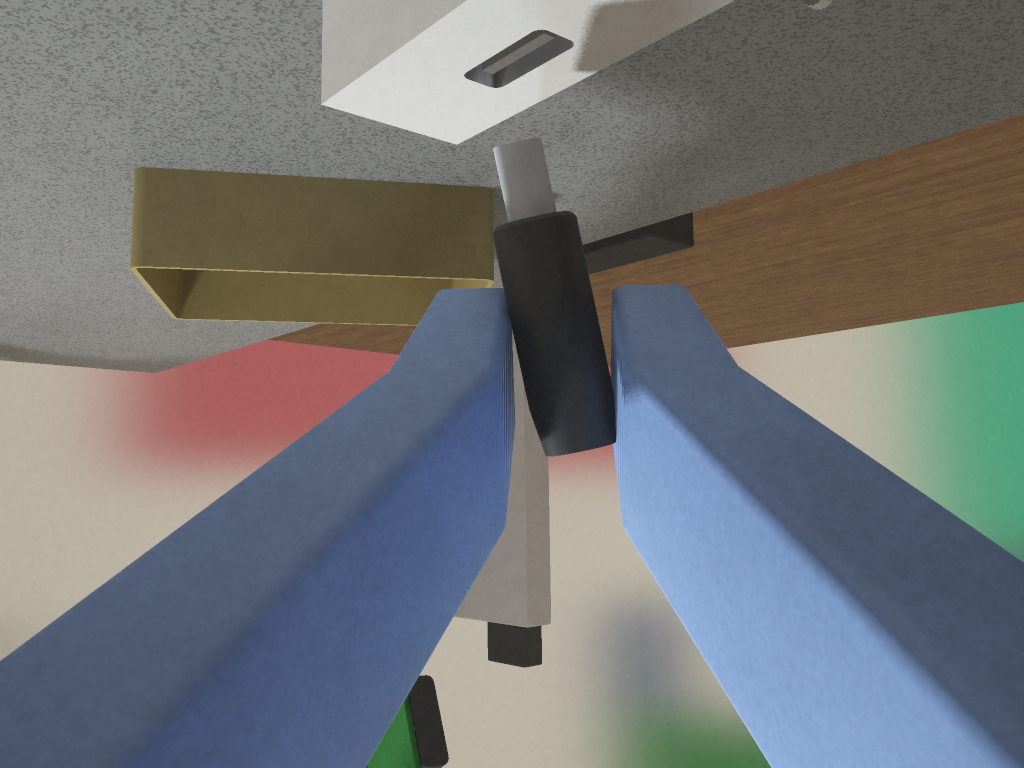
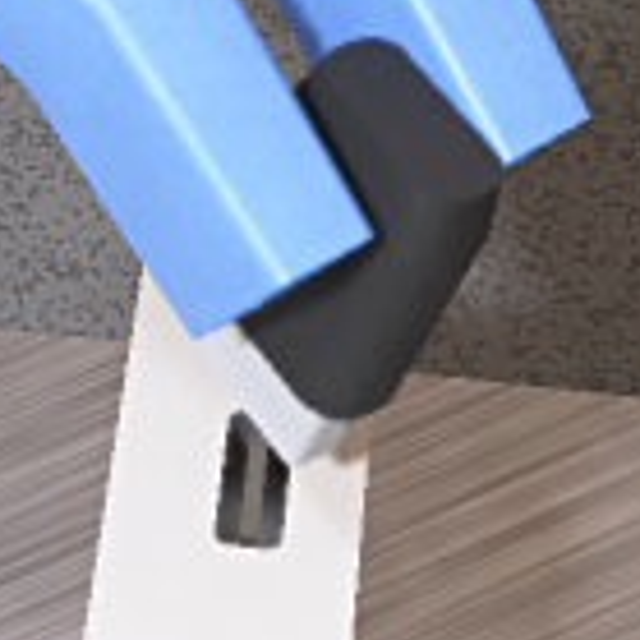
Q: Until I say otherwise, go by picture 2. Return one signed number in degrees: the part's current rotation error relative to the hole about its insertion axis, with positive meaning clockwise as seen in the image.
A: -43
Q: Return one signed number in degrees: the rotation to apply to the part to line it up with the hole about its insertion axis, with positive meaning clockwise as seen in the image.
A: 43
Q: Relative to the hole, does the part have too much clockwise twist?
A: No.
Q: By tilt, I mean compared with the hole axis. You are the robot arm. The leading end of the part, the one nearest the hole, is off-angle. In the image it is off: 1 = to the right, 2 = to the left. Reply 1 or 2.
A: 2
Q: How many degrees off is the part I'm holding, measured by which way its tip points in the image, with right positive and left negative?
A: -14°
